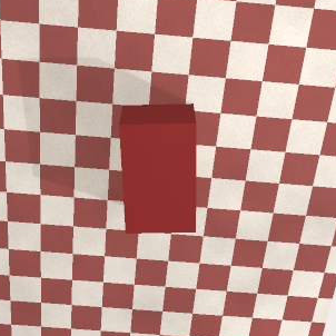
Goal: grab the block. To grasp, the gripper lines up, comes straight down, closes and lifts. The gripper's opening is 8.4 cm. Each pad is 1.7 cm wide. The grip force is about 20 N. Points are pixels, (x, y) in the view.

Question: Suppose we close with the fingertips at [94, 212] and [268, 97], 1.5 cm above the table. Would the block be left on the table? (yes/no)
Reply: no
